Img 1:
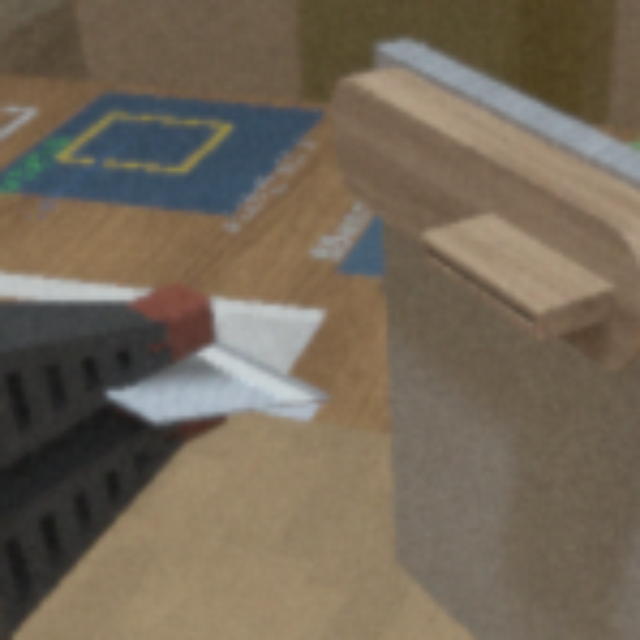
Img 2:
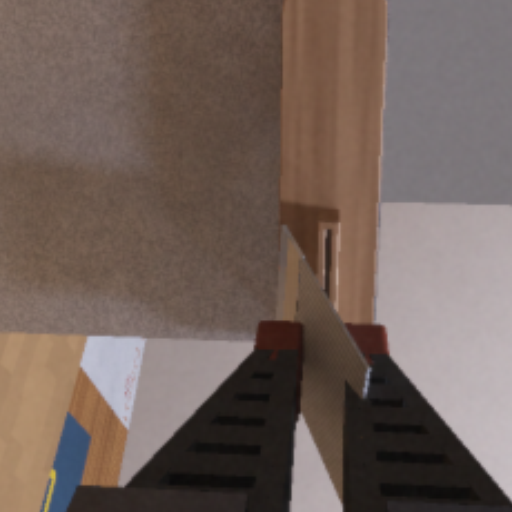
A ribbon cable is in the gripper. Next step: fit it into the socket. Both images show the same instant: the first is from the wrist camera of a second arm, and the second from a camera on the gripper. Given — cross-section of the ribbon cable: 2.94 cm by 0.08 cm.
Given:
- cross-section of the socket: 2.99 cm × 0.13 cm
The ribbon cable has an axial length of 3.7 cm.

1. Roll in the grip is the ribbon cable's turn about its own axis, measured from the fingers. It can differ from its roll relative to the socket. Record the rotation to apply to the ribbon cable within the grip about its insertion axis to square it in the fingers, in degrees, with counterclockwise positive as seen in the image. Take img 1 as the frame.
+4°
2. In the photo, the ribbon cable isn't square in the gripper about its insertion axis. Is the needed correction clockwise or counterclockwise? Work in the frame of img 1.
Counterclockwise
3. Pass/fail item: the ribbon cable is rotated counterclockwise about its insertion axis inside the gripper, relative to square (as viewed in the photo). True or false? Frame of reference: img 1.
False
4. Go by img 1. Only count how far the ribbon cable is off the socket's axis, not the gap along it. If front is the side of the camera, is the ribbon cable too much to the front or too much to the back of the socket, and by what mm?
Too much to the back, 13.8 mm.
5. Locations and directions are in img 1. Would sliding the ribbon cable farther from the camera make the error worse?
Yes
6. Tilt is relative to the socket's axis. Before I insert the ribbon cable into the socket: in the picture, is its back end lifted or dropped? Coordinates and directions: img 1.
Lifted
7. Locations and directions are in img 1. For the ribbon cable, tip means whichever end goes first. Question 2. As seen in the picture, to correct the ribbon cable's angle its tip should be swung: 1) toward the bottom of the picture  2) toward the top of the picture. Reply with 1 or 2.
2
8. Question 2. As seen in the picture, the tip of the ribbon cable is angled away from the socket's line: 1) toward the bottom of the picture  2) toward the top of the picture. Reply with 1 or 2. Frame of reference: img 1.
1
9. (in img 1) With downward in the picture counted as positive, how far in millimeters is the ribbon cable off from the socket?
+1.9 mm
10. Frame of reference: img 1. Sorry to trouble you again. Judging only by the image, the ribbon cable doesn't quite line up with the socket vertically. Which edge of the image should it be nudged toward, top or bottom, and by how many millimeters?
Top, 1.9 mm
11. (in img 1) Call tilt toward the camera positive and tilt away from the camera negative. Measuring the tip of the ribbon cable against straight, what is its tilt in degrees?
-28°
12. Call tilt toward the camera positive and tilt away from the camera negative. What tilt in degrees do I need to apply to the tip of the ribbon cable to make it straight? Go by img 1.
+28°
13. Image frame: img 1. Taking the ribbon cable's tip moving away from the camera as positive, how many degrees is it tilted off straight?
28°
